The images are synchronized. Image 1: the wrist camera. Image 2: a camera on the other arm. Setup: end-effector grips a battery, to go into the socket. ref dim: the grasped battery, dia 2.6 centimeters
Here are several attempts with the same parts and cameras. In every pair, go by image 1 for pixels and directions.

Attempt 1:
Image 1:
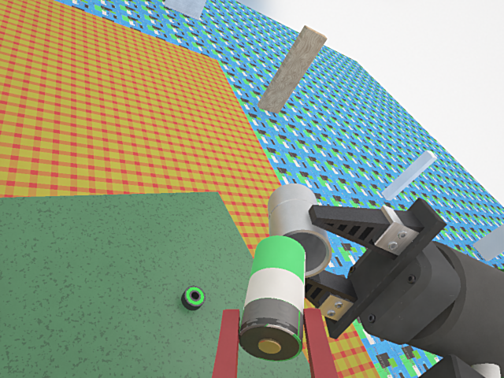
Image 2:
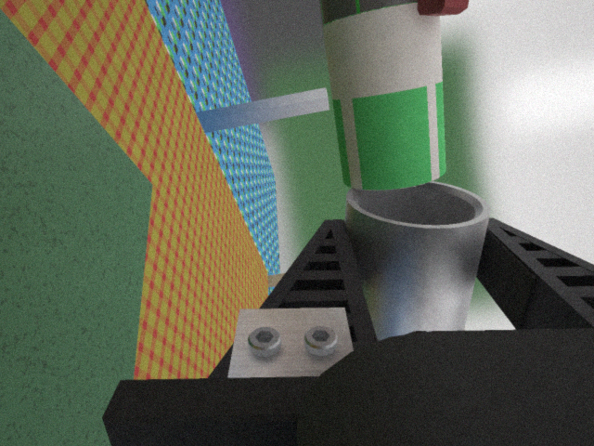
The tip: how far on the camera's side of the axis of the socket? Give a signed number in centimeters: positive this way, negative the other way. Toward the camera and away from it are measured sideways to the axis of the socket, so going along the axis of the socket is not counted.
0.44

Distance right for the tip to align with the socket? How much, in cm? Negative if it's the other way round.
1.07

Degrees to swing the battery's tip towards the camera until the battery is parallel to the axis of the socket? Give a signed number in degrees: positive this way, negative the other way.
-6
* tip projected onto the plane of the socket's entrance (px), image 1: (279, 250)

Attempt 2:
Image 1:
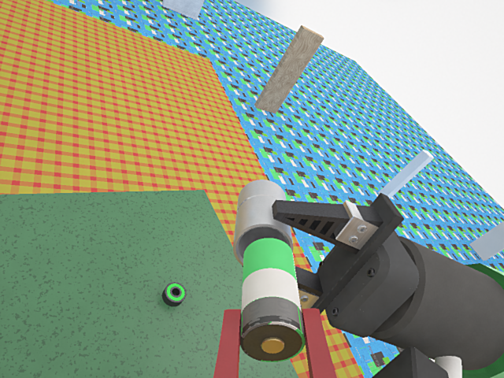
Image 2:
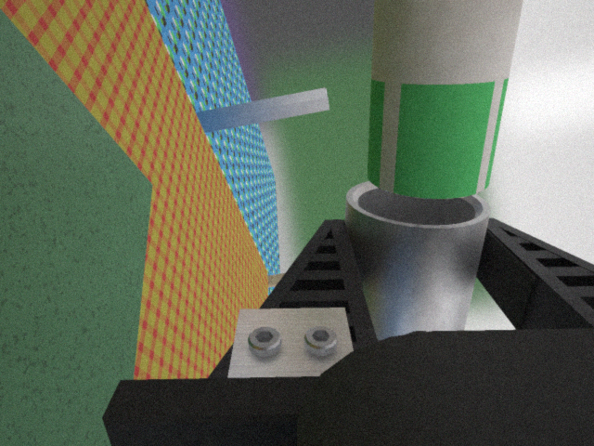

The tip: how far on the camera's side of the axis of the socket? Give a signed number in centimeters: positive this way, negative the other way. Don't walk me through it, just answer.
-0.05

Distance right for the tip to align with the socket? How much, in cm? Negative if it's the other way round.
-0.26

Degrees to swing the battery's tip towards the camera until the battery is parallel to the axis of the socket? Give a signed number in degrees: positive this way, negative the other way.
-3
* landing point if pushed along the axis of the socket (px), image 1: (267, 249)

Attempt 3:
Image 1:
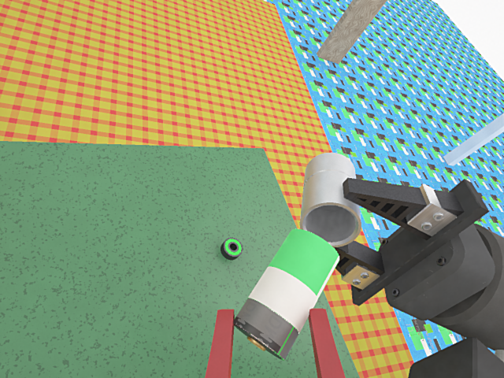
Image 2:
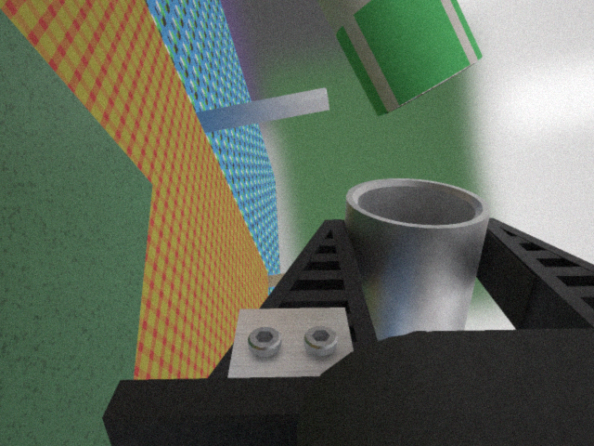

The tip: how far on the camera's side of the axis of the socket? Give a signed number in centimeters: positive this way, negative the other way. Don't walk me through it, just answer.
0.87

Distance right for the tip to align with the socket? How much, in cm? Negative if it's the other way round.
0.75

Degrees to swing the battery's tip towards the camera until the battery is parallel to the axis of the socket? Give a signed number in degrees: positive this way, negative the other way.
-20
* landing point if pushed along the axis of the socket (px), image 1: (315, 213)

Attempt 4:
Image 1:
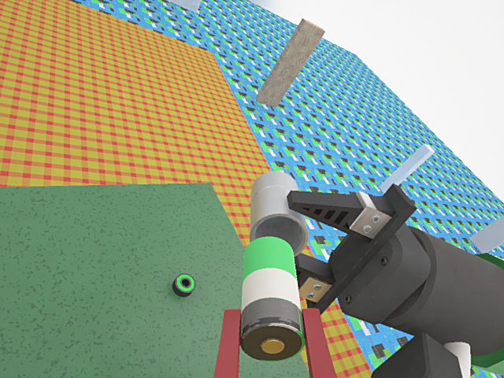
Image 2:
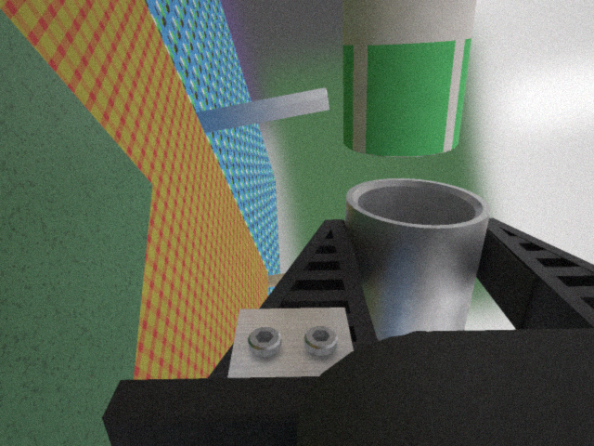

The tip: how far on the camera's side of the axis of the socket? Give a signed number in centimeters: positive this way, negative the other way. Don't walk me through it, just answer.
-0.09

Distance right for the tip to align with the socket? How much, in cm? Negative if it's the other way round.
0.62

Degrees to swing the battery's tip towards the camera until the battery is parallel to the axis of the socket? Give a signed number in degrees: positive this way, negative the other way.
-4
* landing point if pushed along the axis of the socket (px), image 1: (267, 240)

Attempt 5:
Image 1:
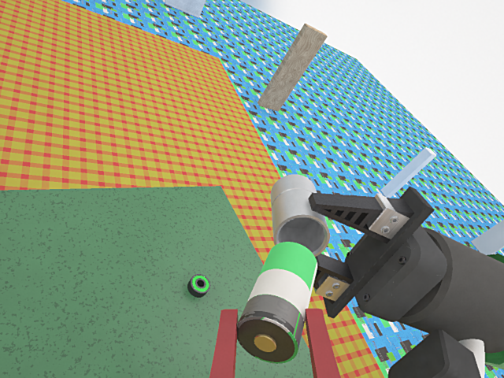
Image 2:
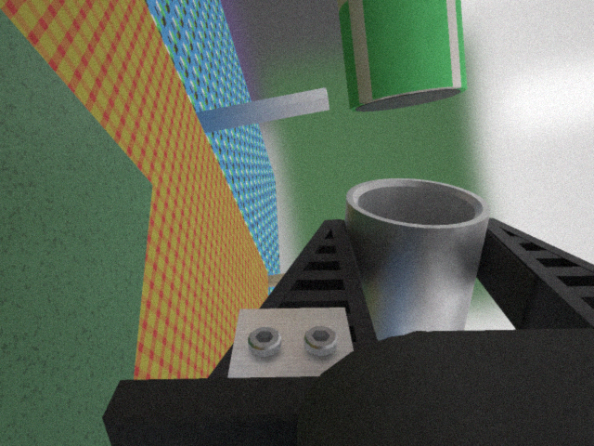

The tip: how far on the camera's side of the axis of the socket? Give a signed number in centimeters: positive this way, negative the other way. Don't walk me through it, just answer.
0.21

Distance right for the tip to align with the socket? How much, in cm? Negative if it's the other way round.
0.71

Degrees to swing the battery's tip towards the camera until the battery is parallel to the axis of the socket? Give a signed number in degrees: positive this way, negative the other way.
4
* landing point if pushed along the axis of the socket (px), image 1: (288, 237)
